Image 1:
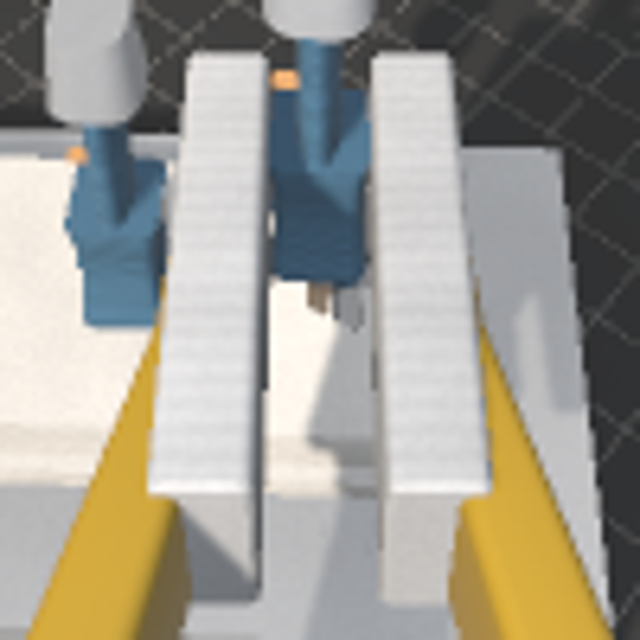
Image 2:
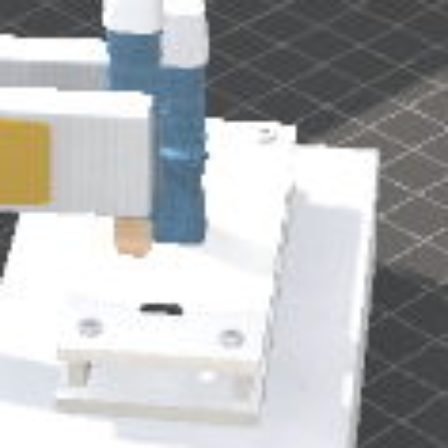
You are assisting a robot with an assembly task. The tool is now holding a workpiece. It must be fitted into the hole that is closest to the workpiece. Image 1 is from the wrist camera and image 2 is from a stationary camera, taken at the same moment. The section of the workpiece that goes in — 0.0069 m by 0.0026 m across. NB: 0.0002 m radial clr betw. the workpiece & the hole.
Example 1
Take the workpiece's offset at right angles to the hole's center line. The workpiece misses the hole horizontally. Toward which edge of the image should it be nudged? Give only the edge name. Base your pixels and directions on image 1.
right

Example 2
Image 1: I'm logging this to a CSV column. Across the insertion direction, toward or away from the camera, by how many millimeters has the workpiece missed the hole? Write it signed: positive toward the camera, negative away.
5

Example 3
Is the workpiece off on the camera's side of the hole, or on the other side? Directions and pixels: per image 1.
the camera's side
